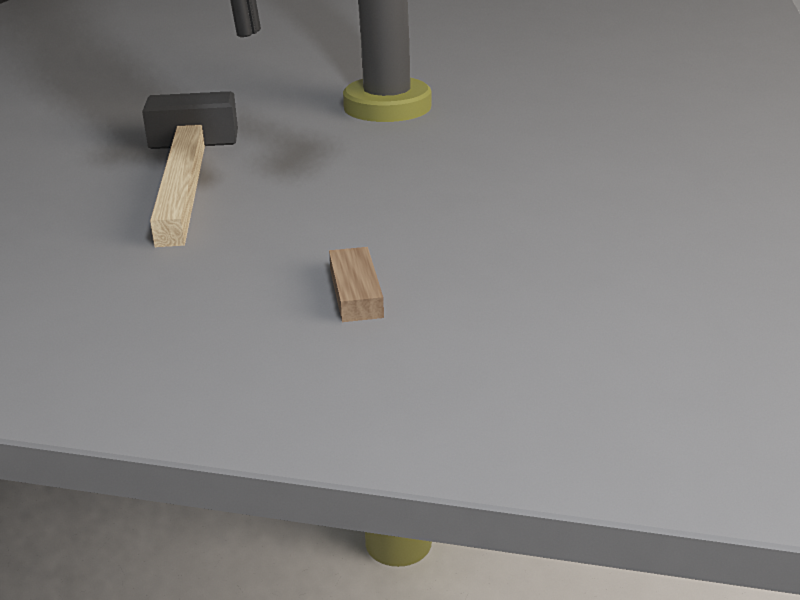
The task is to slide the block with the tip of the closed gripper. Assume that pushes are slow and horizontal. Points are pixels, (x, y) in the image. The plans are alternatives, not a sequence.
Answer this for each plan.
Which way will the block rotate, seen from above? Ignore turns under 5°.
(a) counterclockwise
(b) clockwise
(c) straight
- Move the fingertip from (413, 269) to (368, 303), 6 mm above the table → b
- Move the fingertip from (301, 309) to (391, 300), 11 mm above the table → a
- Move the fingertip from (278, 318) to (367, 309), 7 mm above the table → a
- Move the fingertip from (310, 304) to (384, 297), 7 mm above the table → a
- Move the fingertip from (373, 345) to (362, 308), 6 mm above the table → c
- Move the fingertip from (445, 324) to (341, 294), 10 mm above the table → b
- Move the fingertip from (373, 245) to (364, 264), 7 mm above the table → c
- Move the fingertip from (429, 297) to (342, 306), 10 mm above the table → b
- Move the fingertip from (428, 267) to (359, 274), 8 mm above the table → a
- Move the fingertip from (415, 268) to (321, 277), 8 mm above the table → a
